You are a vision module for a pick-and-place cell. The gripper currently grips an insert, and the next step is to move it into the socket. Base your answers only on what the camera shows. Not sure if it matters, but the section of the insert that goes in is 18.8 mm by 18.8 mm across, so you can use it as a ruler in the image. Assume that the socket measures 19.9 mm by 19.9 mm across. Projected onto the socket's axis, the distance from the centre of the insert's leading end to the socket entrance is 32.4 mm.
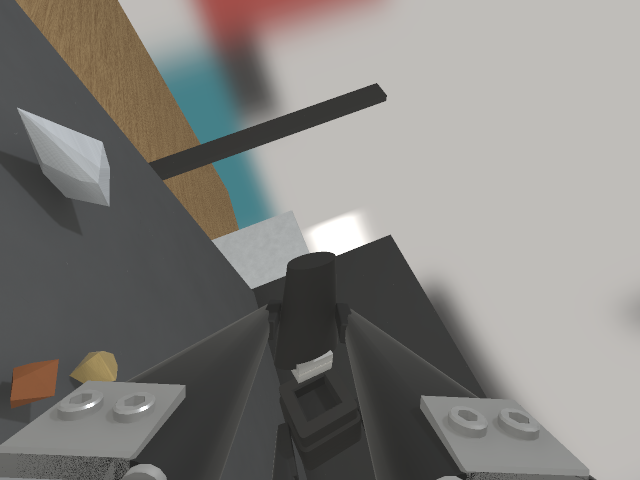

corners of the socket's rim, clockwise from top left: [293, 390], [323, 375], [340, 402], [308, 419]

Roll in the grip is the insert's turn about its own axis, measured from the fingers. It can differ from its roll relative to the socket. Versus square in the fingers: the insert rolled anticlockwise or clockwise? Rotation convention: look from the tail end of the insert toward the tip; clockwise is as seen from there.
anticlockwise
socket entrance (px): [316, 396]
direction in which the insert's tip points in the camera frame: [-0.06, 0.87, 0.50]

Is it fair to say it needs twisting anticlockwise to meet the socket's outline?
No

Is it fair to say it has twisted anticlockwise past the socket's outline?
Yes
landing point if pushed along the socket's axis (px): [313, 400]
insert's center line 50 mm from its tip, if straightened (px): [292, 287]

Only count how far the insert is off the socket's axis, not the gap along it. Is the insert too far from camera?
No
